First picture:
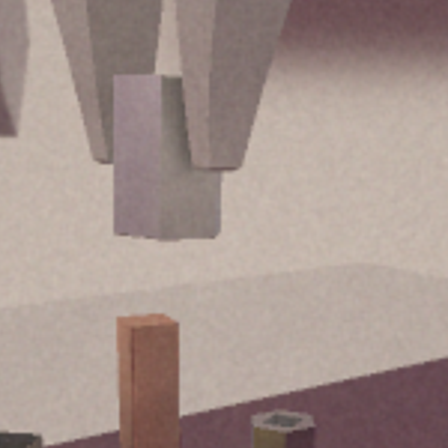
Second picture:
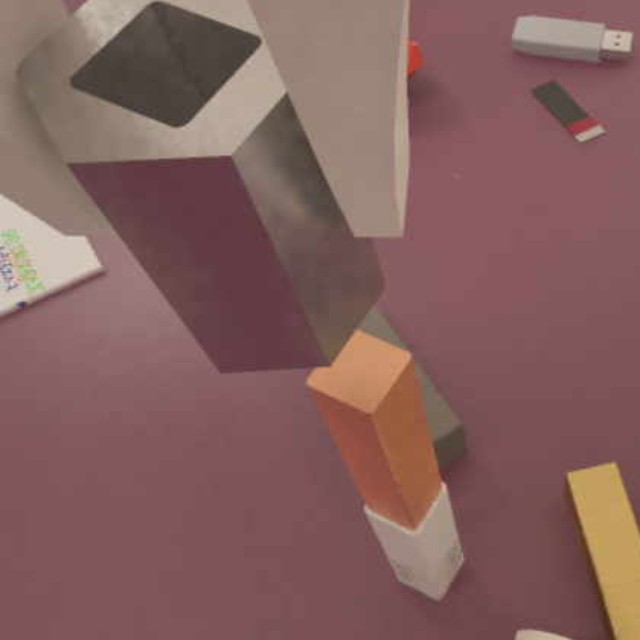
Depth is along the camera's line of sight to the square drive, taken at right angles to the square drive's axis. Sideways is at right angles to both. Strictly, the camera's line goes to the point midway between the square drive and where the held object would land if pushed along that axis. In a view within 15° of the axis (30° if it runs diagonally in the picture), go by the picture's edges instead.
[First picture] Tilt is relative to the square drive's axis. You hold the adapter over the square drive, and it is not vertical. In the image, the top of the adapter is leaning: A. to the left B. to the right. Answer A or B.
B
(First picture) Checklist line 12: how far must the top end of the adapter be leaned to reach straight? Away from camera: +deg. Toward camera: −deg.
-2°
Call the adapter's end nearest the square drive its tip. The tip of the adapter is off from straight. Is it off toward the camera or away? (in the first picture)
toward
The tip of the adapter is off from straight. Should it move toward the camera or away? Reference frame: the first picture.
away
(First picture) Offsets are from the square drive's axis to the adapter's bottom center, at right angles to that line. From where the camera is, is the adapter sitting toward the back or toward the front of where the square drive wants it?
front
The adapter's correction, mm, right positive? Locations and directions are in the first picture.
-5.6 mm
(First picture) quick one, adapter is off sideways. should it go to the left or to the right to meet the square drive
to the left
